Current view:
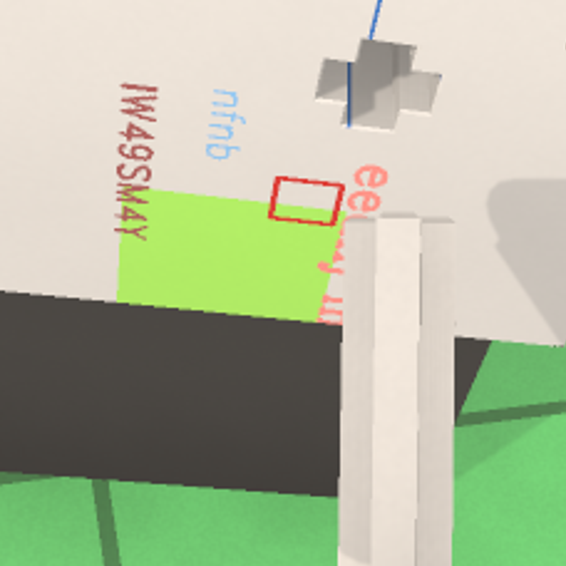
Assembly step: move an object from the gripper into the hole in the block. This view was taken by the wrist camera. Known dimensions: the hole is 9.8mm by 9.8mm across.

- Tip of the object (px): (401, 219)
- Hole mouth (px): (379, 88)
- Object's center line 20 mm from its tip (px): (397, 477)
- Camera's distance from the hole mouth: 11.1 cm
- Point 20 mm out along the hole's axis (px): (382, 276)
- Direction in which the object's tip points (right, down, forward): [0.02, -1.00, 0.07]
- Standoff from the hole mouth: 0.014 m
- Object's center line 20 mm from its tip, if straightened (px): (407, 440)
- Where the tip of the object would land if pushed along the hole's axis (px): (397, 94)
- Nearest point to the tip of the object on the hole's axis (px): (381, 212)
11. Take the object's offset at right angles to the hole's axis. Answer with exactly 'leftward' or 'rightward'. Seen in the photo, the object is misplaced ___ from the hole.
rightward
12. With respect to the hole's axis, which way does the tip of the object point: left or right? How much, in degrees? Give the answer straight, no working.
Right, 2°
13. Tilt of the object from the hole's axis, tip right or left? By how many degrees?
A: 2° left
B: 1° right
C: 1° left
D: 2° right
D
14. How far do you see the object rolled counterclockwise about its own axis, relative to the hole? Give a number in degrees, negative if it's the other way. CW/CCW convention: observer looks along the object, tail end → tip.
+14
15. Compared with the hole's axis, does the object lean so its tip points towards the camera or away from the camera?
Towards
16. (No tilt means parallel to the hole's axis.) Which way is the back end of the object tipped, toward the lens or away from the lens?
Away from the lens
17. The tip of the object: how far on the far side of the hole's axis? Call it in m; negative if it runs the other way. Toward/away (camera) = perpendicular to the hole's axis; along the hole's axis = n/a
+0.001
